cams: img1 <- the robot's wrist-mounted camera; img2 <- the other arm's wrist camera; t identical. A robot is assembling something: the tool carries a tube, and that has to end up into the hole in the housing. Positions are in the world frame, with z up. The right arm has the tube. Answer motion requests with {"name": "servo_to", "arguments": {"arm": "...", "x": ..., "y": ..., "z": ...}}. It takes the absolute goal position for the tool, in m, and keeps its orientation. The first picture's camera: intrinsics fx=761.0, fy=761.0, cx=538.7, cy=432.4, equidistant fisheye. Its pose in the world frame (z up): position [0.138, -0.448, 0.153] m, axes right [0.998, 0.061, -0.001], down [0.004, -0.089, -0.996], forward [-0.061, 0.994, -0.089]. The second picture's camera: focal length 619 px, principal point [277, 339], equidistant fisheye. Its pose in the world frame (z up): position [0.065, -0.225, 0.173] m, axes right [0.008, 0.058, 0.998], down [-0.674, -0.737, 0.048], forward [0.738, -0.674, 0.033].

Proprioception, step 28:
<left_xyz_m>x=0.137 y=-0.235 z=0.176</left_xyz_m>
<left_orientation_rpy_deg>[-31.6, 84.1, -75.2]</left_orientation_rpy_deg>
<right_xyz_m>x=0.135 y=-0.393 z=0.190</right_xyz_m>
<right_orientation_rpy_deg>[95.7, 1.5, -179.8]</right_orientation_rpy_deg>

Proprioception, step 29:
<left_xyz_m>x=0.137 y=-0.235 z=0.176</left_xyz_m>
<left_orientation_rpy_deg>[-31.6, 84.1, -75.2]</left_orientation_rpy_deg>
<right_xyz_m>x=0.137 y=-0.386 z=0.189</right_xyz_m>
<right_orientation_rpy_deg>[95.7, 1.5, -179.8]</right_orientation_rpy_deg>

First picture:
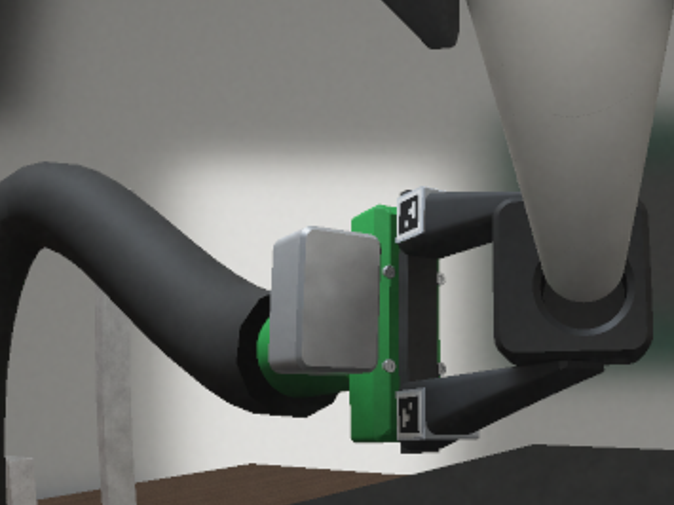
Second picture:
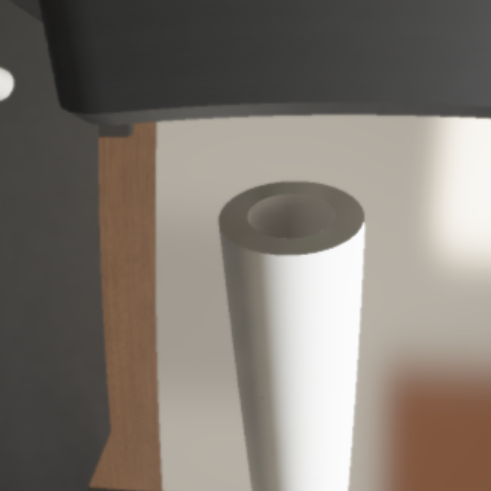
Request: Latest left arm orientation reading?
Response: [-31.6, 84.1, -75.2]
